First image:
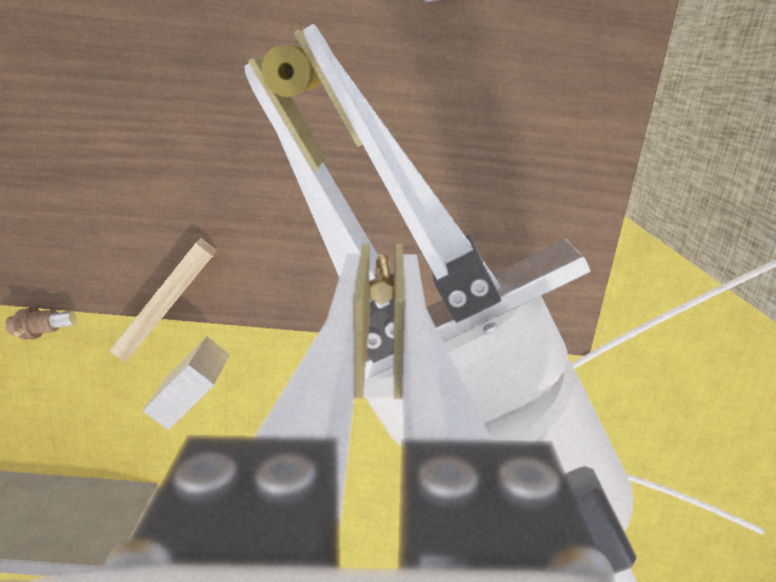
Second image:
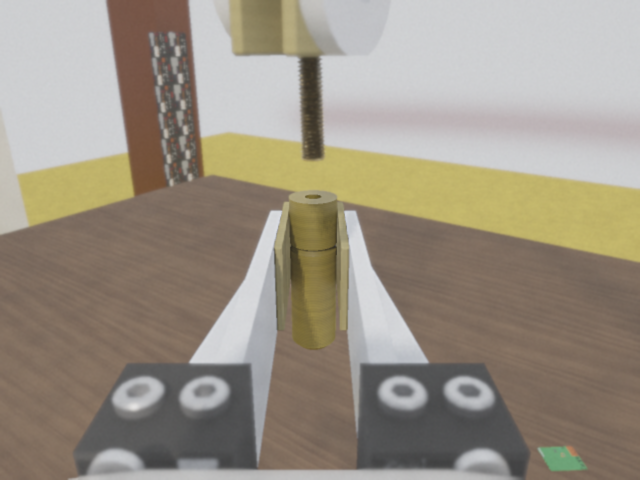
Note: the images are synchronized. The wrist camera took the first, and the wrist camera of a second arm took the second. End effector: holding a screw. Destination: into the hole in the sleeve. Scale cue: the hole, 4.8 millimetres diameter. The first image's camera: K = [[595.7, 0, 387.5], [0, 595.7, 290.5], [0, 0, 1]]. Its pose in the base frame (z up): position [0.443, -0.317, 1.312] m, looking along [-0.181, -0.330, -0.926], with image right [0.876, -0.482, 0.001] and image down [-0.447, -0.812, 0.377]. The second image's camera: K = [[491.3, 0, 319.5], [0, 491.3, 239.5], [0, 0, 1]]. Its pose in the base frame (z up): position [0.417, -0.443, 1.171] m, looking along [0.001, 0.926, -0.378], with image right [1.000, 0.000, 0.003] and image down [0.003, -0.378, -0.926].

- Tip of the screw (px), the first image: (382, 260)
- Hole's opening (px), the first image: (285, 71)
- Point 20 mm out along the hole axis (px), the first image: (272, 73)
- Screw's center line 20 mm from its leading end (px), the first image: (381, 290)
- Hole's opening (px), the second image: (313, 196)
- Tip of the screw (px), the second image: (313, 158)
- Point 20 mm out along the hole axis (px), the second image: (312, 125)
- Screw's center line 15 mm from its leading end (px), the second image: (309, 59)
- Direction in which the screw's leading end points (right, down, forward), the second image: [0.03, 0.91, 0.41]
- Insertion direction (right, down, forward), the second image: [0.00, 0.93, 0.37]
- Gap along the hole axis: 2.3 cm
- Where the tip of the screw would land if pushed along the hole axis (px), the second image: (313, 287)
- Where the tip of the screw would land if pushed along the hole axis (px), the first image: (384, 237)
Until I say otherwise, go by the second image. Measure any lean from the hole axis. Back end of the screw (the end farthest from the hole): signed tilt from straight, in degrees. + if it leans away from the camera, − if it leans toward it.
-3°
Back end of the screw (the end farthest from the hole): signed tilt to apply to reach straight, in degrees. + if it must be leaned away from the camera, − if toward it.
3°
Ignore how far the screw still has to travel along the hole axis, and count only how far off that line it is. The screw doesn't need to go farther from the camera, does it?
Yes, it does.
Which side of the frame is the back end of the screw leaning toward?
Left
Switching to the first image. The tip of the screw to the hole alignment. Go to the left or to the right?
Left
